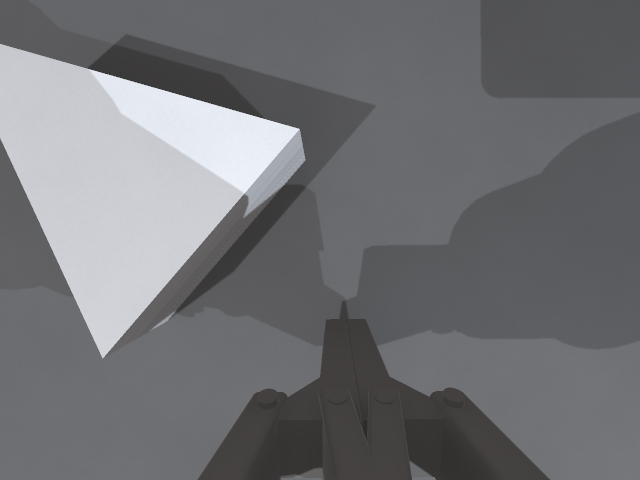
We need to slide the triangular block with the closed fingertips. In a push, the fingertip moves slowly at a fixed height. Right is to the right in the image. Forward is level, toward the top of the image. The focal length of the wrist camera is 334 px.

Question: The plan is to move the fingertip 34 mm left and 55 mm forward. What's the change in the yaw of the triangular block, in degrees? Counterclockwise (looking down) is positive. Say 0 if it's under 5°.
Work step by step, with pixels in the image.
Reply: The push goes from (345, 339) to (244, 178).
In the image, it goes mostly up.
The center of mass is at (153, 184). Projected to the push's height, it's at (169, 188).
The push's line passes right of the center of mass.
Pushing up, right of the center of mass, turns it counterclockwise.
Answer: 17

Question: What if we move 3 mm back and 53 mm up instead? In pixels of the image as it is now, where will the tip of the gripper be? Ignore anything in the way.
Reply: (368, 449)

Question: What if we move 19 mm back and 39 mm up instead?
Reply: (358, 478)

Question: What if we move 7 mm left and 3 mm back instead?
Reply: (325, 347)

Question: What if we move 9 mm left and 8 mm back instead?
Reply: (319, 364)
